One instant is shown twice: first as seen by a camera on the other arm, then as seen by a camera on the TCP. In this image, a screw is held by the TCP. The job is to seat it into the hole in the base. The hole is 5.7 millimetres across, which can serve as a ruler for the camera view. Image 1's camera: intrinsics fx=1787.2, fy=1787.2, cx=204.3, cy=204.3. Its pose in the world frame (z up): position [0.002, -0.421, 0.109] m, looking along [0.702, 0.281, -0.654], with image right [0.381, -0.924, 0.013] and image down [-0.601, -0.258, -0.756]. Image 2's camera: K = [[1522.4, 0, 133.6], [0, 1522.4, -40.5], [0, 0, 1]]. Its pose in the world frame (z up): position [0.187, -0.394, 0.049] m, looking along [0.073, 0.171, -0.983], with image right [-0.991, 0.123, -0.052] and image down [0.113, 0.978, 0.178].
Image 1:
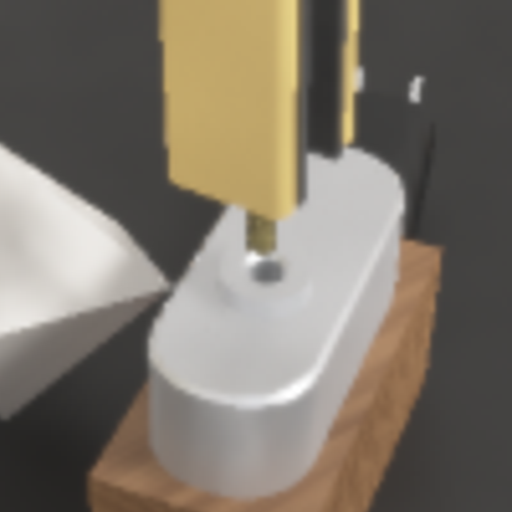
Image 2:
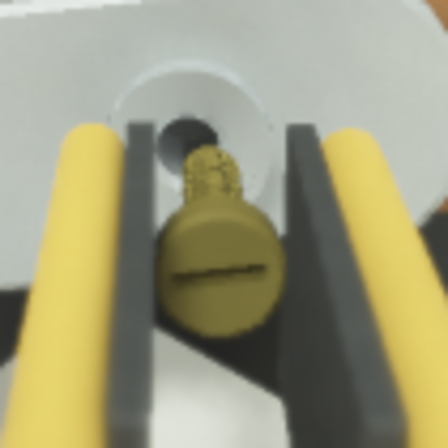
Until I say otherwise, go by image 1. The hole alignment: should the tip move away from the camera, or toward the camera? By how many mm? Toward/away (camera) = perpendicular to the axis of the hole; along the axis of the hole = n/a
away, 1.7 mm
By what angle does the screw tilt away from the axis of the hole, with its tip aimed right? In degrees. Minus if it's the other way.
2
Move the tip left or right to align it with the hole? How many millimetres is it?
right, 0.9 mm
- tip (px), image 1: (261, 246)
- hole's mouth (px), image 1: (266, 267)
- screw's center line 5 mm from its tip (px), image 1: (261, 222)
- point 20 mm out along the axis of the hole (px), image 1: (271, 168)
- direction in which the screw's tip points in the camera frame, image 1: [0.02, 0.74, 0.67]
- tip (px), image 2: (210, 173)
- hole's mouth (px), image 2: (188, 151)
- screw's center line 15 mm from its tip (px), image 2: (216, 242)
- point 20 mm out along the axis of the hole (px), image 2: (183, 231)
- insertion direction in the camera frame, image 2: [0.05, -0.18, 0.98]
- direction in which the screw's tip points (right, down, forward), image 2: [0.02, -0.20, 0.98]
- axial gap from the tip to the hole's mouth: 6.0 mm
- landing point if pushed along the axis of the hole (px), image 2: (210, 152)
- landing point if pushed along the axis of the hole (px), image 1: (259, 275)
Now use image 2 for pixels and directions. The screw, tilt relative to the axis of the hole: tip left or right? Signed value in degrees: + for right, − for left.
-2
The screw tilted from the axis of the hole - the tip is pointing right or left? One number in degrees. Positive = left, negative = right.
2
